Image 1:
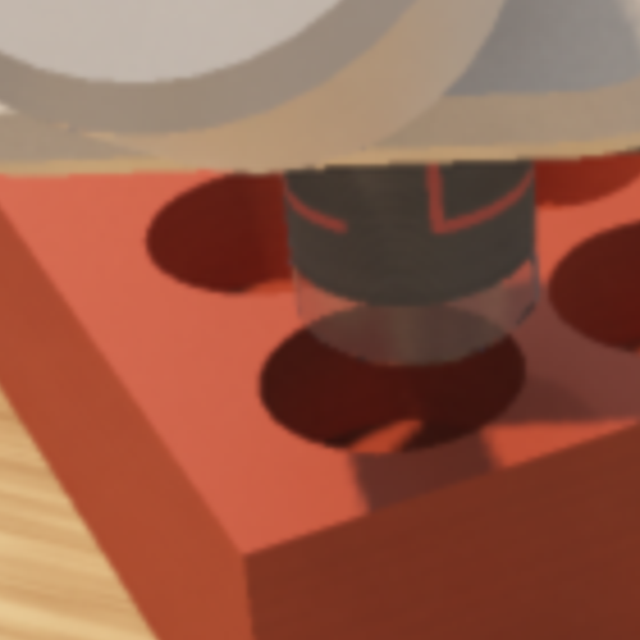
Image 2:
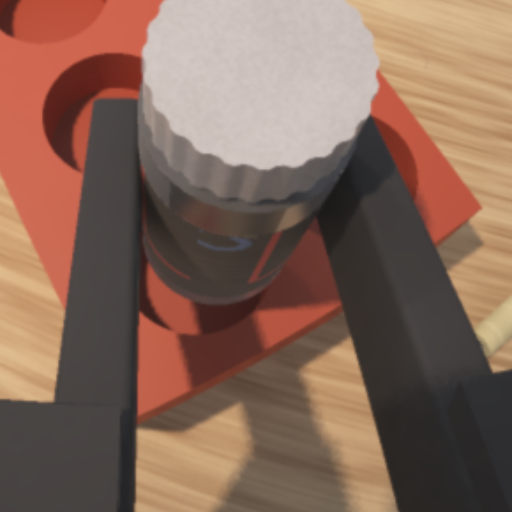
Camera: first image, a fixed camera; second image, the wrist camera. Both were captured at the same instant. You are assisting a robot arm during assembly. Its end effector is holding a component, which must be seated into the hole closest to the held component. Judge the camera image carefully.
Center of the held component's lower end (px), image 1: (418, 305)
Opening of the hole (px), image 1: (391, 374)
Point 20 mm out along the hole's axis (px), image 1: (380, 247)
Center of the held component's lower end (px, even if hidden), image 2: (216, 236)
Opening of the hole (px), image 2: (196, 259)
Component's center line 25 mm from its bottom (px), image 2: (226, 200)
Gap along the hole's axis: 9 mm
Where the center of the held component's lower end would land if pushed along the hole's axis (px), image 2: (213, 247)
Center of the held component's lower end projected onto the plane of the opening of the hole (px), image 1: (422, 360)
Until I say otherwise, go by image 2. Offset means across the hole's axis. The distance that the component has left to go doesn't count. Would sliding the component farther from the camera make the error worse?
Yes
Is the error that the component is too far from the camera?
Yes
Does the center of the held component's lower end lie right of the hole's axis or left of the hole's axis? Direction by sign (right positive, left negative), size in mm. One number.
3
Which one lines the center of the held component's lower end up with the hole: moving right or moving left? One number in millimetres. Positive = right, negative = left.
-3
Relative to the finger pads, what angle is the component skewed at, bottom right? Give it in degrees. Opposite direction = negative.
0.0
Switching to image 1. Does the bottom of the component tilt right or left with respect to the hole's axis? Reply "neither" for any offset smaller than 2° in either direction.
neither
